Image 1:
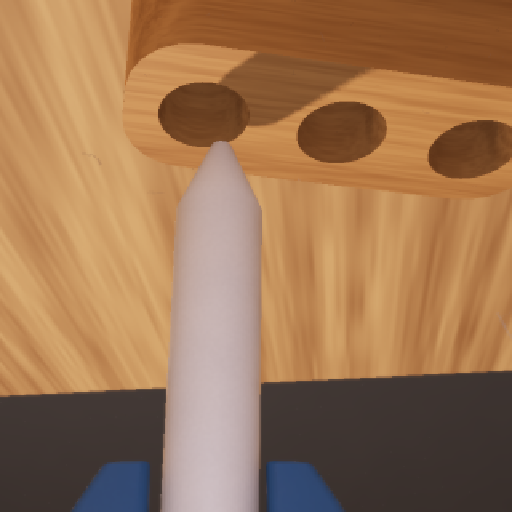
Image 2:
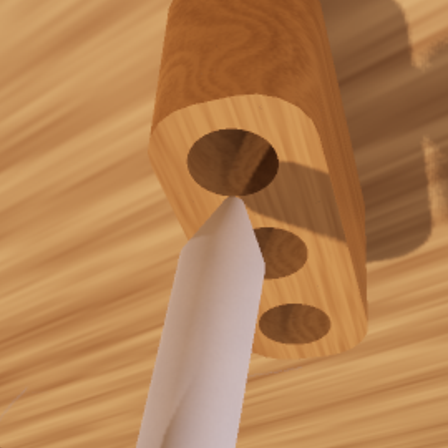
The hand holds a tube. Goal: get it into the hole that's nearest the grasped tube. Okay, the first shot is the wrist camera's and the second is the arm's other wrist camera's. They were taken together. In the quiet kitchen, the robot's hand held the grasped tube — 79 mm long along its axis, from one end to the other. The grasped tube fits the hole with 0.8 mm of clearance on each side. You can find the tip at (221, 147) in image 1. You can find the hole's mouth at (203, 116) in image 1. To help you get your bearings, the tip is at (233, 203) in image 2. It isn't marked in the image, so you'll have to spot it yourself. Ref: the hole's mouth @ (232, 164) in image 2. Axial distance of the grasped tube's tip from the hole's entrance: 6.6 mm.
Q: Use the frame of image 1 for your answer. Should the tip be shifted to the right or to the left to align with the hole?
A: left

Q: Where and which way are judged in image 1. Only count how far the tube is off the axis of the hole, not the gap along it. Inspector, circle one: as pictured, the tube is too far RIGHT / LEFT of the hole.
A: Right

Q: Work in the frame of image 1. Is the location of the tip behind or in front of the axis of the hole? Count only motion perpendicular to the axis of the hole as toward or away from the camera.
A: behind

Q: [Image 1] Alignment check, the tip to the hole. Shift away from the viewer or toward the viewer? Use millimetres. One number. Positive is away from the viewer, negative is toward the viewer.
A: -1

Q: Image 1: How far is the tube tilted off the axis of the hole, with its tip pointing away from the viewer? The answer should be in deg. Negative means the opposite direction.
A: -6

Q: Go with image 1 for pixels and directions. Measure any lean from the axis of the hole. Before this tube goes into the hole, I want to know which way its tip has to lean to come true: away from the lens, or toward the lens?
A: Away from the lens
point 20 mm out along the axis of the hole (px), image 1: (201, 204)
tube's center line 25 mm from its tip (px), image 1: (217, 270)
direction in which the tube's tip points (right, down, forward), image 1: [0.03, -0.94, 0.34]
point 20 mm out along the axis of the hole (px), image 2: (225, 248)
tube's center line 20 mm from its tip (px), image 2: (216, 292)
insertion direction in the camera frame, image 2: [0.09, -0.87, 0.49]
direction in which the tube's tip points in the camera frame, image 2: [0.18, -0.87, 0.45]
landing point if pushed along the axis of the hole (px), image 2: (235, 177)
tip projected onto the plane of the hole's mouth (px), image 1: (221, 119)

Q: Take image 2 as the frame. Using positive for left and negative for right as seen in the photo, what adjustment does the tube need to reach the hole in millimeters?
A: +1 mm
